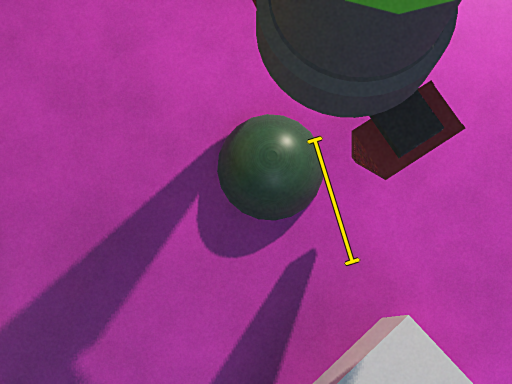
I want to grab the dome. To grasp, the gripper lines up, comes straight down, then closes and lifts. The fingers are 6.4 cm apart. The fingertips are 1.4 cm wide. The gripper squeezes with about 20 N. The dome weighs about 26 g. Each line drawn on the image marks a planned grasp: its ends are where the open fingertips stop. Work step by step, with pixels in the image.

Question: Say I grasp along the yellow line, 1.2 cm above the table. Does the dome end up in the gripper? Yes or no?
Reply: Open fingertips: (314, 140) and (352, 261)
Way in: a finger hits the dome at (302, 139).
Answer: No
